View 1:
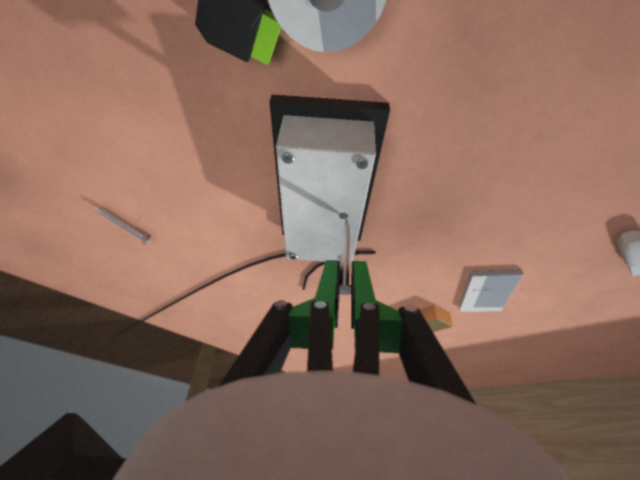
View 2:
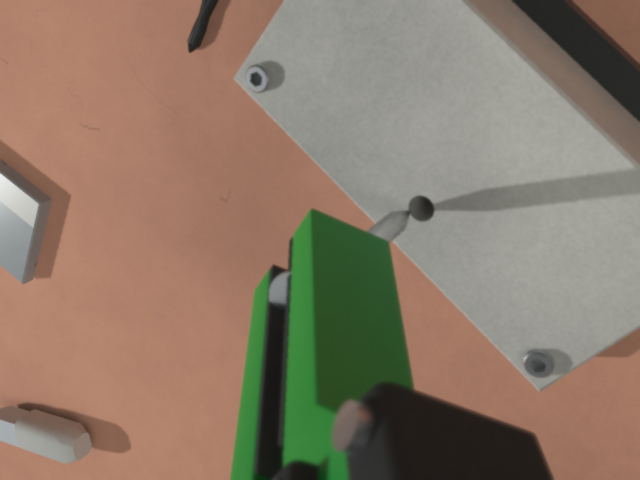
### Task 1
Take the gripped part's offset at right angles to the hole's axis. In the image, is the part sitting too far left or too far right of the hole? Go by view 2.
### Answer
Left
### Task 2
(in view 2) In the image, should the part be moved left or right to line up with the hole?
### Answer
Right
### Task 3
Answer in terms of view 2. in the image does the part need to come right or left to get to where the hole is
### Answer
right
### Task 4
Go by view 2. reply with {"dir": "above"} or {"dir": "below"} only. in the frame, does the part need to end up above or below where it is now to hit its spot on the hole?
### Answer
{"dir": "above"}
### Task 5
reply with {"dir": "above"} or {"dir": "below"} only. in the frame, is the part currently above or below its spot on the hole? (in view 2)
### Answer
{"dir": "below"}
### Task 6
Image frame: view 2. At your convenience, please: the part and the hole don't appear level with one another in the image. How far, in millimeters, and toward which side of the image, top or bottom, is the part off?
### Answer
Toward the bottom, 0.7 mm
